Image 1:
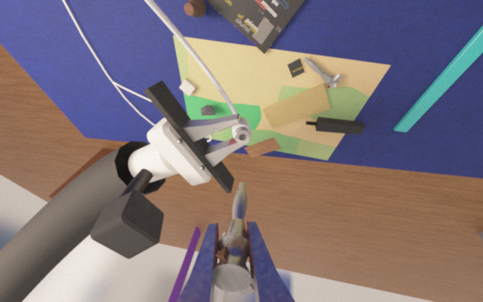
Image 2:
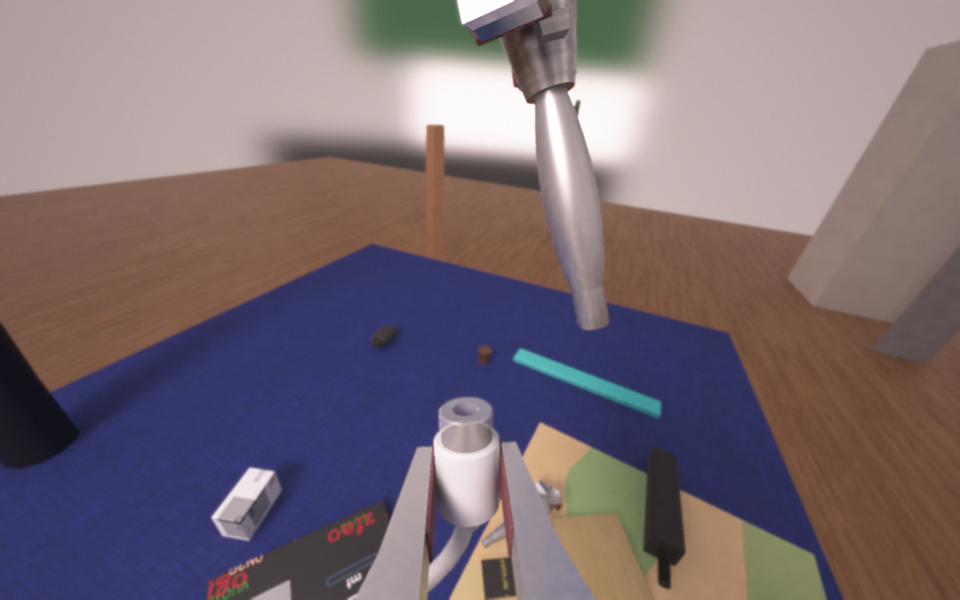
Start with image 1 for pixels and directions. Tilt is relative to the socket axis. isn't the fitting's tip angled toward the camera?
no

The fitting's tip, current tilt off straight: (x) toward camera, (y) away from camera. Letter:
y

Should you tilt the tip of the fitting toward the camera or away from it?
toward

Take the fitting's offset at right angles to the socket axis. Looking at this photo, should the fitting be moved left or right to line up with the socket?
It should be moved right.

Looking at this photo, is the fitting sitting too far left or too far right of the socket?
It's sitting too far left.

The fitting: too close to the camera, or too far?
Too far

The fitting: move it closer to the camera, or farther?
Closer

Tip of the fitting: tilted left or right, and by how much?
Right by 7°

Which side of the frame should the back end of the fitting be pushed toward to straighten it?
Right
